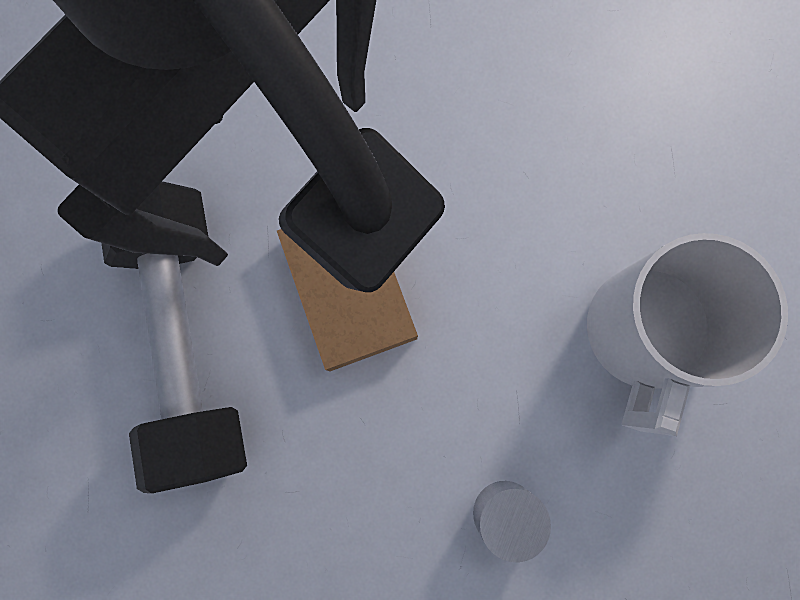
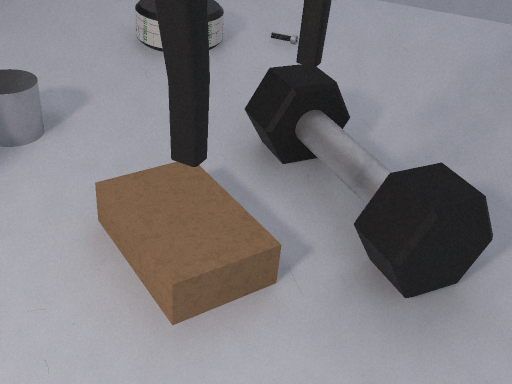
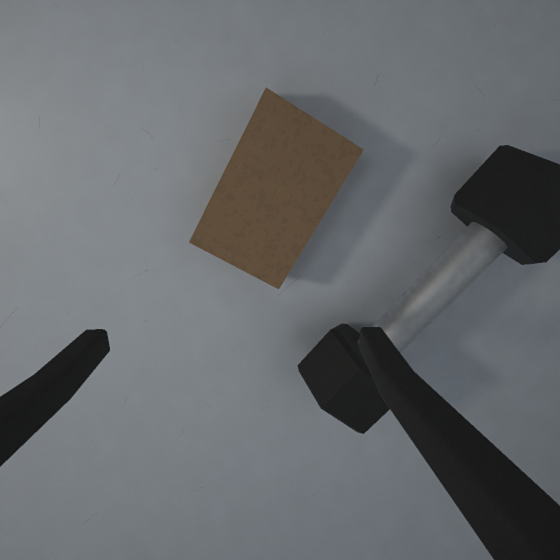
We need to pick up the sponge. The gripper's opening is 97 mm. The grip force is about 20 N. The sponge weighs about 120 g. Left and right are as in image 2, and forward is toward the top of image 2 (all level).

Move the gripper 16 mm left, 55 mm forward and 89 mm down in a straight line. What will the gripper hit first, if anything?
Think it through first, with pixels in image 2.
Path of the gripper's tip: (258, 102) to (216, 200)
Height above the table: 108 mm to 19 mm
After 98 mm, a finger hits the sponge at (158, 240).
Answer: The sponge
